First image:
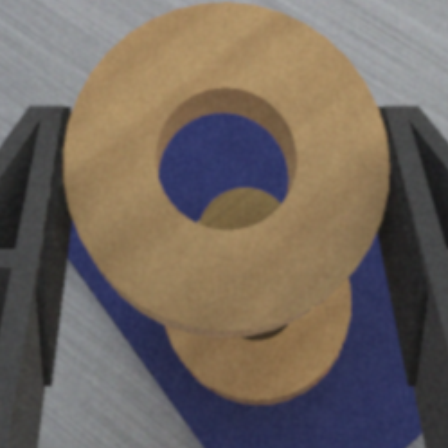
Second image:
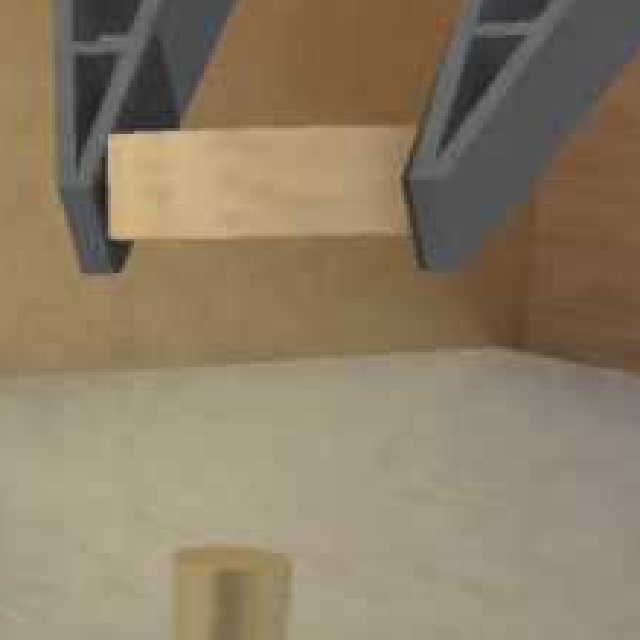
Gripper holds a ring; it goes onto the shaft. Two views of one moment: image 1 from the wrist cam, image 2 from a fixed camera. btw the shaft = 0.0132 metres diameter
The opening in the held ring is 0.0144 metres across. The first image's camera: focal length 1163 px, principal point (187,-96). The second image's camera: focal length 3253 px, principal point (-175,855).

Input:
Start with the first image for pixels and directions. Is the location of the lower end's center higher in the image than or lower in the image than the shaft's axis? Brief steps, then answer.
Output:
Lower end at (223,177), shaft at (245,236)
Gap along the axis ≈ 34.8 mm
Pushed straight on, it lands at (236,242)
Its miss has a component of 6.6 px toward the bottom of the picture
Scale that way ≈ 7.51 px/mm
Offset = 6.6 / 7.51 = 0.9 mm
Answer: Lower
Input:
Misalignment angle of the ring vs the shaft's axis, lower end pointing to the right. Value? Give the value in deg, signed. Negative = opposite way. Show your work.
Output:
Lower end at (223,177)
10 mm back along its center line: (226,158)
If it were straight, that would be at (218,152)
The difference has a component of 7.8 px to the right
At about 9.79 px/mm, that's 7.8 / 9.79 = 0.8 mm
Its back end leans asin(0.8 / 10) = 5° that way, so its lower end points to the left
Answer: -5
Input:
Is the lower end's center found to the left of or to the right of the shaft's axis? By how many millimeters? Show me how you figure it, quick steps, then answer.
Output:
Lower end at (223,177), shaft at (245,236)
Gap along the axis ≈ 34.8 mm
Pushed straight on, it lands at (236,242)
Its miss has a component of 8.8 px to the left
Scale that way ≈ 7.34 px/mm
Offset = 8.8 / 7.34 = 1.2 mm
Answer: 1.2 mm left
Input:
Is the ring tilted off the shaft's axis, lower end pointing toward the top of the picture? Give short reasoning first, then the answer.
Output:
Lower end at (223,177)
10 mm back along its center line: (226,158)
If it were straight, that would be at (218,152)
The difference has a component of 6.6 px toward the bottom of the picture
At about 9.7 px/mm, that's 6.6 / 9.7 = 0.7 mm
Its back end leans asin(0.7 / 10) = 4° that way, so its lower end points toward the top of the picture
Answer: Yes
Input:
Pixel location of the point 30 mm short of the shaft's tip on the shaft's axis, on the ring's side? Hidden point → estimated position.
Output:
(235,180)
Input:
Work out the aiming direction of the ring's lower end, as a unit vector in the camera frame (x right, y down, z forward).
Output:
[0.00, 0.40, 0.92]
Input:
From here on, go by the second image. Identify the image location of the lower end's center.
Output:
(264,235)
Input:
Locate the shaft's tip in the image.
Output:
(232,557)
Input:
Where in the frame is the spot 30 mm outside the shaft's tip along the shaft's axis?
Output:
(248,280)
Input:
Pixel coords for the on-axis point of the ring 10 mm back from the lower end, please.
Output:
(264,139)
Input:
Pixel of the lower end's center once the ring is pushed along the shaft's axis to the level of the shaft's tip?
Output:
(245,557)
